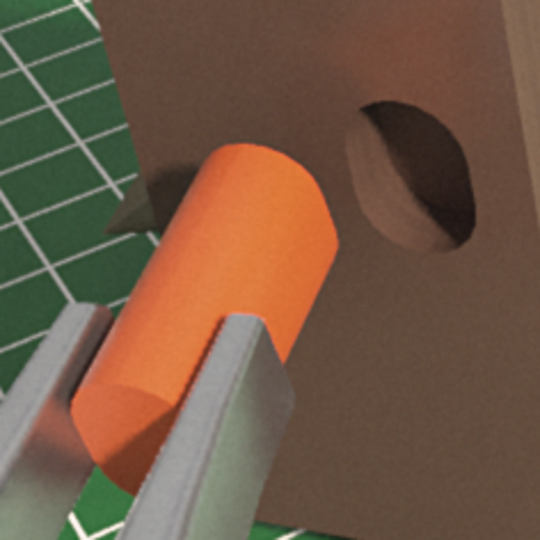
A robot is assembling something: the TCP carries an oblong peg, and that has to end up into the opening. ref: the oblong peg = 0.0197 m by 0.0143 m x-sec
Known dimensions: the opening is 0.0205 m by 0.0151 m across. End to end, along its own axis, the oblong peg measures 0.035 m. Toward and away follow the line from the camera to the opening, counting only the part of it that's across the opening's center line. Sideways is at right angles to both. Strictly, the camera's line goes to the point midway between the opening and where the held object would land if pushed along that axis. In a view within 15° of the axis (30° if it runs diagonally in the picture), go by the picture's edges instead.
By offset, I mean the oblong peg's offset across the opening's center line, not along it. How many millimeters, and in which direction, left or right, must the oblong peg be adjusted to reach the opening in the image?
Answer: 10.0 mm, right
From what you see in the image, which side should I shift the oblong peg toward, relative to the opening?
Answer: The right
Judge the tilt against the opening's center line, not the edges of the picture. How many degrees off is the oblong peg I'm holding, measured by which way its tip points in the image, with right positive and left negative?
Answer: -9°
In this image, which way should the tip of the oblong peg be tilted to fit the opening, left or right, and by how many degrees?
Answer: Right, 9 degrees
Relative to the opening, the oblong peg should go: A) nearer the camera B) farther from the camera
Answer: A
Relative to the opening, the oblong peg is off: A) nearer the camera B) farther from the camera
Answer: B
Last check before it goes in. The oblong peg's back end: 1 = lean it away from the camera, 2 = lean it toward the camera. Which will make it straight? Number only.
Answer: 2
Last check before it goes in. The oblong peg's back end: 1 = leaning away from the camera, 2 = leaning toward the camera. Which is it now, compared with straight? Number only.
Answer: 1
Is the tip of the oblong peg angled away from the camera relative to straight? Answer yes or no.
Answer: no
